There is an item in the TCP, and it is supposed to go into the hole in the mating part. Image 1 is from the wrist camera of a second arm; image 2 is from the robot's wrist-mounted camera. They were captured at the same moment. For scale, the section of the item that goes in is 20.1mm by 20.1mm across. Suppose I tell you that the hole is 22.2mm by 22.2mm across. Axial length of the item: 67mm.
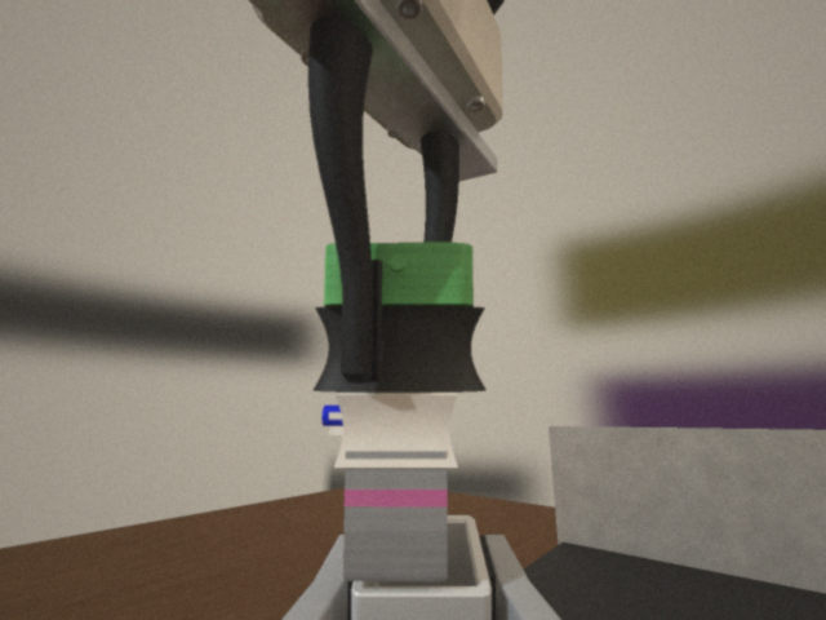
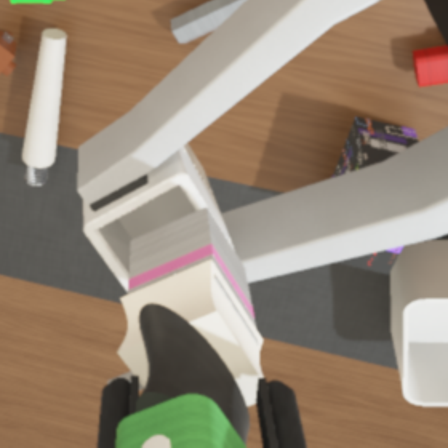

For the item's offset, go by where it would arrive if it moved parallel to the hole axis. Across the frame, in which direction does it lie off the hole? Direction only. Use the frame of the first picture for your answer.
left
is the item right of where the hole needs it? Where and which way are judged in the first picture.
no
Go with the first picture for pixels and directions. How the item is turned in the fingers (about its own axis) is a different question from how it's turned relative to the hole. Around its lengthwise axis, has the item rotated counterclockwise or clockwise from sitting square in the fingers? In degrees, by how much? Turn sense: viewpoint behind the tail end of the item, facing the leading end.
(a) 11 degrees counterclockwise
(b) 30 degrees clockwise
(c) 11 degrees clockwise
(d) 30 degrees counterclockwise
d
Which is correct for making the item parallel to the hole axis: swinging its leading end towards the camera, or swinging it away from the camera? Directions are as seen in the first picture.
away
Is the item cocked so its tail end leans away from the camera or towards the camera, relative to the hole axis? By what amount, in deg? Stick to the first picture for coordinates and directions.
away, 8 degrees
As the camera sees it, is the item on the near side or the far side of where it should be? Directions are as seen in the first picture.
the near side
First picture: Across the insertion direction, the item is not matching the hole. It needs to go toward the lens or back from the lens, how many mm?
Back from the lens, 4.3 mm.
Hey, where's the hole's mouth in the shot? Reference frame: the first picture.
[421, 548]
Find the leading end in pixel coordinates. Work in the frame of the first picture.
[398, 555]
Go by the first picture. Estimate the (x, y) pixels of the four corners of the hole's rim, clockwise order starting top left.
[378, 520], [464, 520], [476, 583], [366, 583]
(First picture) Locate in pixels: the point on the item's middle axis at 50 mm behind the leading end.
[399, 326]
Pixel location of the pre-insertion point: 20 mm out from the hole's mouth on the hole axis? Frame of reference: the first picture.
[421, 462]
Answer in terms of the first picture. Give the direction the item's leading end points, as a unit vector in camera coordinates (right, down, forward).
[0.00, 0.99, -0.10]
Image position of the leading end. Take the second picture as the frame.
[188, 251]
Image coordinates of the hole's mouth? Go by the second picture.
[161, 242]
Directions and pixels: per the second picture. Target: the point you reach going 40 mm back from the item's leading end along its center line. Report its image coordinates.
[197, 395]
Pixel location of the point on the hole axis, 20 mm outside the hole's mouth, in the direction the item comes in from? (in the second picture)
[173, 298]
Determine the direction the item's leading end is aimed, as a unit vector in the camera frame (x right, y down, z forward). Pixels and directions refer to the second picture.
[0.01, -0.40, 0.92]
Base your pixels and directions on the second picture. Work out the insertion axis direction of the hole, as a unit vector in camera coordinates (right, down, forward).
[-0.11, -0.33, 0.94]
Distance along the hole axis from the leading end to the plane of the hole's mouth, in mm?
1.4 mm
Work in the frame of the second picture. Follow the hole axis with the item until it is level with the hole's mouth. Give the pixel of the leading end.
[187, 248]
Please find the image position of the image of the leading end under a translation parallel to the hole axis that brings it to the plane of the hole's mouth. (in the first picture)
[398, 561]
